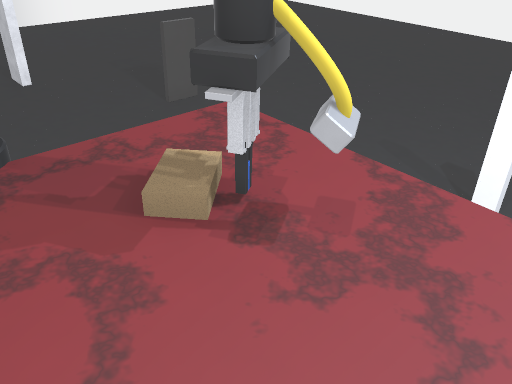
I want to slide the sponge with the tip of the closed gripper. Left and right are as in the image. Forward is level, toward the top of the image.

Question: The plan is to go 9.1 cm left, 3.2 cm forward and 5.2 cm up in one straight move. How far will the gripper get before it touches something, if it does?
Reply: About 2.7 cm
